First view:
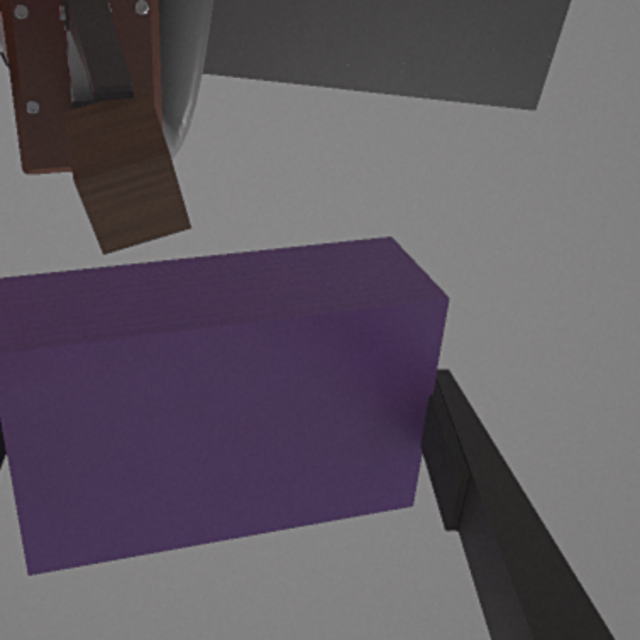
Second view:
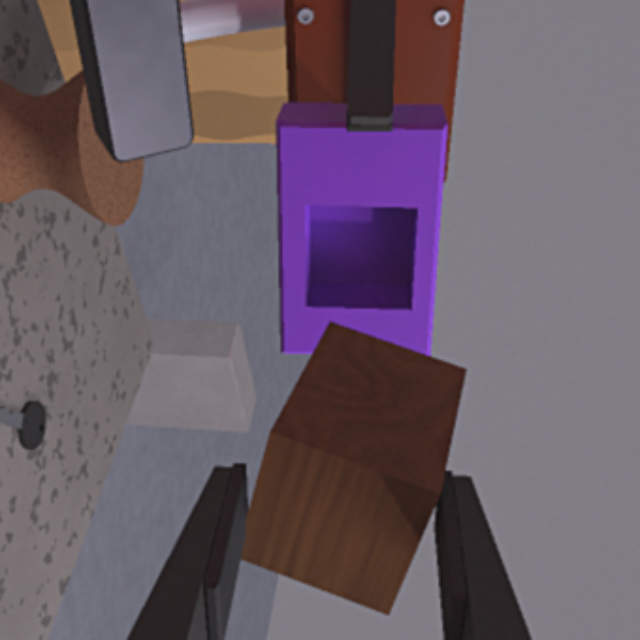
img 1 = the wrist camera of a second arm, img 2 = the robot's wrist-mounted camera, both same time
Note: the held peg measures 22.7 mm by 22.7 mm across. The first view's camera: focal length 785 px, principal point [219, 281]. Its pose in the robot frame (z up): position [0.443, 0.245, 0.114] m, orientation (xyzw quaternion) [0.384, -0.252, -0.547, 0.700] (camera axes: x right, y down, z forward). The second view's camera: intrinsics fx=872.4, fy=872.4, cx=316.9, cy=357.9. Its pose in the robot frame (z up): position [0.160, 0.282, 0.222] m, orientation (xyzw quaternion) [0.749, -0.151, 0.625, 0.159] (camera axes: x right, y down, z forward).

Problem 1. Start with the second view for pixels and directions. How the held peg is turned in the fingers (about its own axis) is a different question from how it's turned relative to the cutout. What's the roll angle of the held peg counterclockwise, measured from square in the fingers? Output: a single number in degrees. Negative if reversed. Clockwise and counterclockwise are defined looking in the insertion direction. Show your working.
Across its leading end, its midline runs from [312, 378] to [443, 425]
Square in the fingers, that would run from [310, 393] to [447, 411]
So it's rolled about 14° clockwise
Answer: -14
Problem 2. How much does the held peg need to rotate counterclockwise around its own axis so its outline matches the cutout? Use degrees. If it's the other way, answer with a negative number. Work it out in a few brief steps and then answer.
Across its leading end, its midline runs from [312, 378] to [443, 425]
Matched to the cutout, that would run from [310, 393] to [447, 411]
So it's rolled about 14° clockwise
Answer: 14
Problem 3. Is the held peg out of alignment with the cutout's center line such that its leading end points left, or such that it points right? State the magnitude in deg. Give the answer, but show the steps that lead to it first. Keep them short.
Leading end at [377, 402]
30 mm back along its center line: [336, 516]
If it were straight, that would be at [377, 519]
The difference has a component of 41.7 px left
At about 7.49 px/mm, that's 41.7 / 7.49 = 5.6 mm
Its tail end leans asin(5.6 / 30) = 11° that way, so its leading end points right
Answer: 11° right
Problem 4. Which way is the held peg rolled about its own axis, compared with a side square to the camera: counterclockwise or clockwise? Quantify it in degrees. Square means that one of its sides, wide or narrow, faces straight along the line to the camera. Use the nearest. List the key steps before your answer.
Across its leading end, its midline runs from [312, 378] to [443, 425]
Square to the camera, that would run from [312, 378] to [443, 426]
So it's rolled about 1° counterclockwise
Answer: 1° counterclockwise
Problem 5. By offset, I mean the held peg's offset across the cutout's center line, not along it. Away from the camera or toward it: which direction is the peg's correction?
Away from the camera.
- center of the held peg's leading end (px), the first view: [135, 206]
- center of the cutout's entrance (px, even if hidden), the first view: [218, 360]
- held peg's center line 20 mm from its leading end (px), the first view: [124, 161]
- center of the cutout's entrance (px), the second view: [360, 259]
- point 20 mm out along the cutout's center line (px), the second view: [358, 294]
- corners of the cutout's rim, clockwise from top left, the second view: [305, 205], [418, 207], [411, 310], [305, 307]
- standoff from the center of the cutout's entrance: 70.5 mm
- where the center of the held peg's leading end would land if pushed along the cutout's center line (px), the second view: [378, 245]
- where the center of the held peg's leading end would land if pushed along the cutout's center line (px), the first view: [195, 384]
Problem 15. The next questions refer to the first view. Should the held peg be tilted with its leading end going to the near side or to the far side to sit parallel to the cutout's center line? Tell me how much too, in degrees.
10° to the near side
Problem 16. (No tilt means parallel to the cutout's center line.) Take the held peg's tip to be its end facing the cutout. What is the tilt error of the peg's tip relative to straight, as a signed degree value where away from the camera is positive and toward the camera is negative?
+10°
